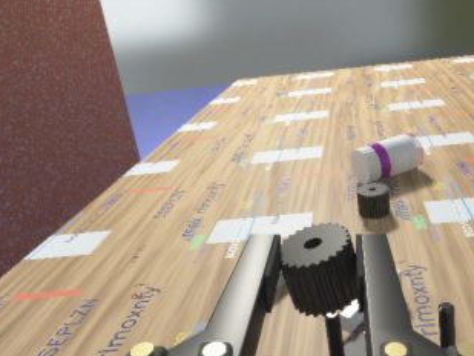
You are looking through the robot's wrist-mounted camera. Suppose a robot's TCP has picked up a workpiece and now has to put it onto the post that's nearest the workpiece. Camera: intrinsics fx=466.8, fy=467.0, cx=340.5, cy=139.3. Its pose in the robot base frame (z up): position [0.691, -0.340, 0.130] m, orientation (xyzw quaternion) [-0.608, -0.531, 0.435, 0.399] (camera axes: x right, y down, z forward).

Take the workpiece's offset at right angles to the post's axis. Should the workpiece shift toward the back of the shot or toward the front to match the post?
Toward the back
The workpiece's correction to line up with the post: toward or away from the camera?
Away
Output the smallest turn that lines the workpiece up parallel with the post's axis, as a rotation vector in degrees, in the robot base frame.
[-9, -2, 0]
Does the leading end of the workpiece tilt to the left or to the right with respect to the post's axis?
right
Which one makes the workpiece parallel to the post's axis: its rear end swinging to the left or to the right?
right
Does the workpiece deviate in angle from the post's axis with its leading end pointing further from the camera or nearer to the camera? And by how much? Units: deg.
1° further
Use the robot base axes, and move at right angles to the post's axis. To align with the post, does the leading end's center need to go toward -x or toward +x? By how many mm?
3 mm -x
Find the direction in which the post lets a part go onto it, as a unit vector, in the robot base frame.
[0.00, 0.00, -1.00]
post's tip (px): (331, 313)
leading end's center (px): (328, 290)
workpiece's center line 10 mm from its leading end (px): (320, 266)
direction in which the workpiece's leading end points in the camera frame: [0.25, 0.91, 0.33]
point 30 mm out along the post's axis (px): (321, 237)
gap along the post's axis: 11 mm
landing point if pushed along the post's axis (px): (331, 319)
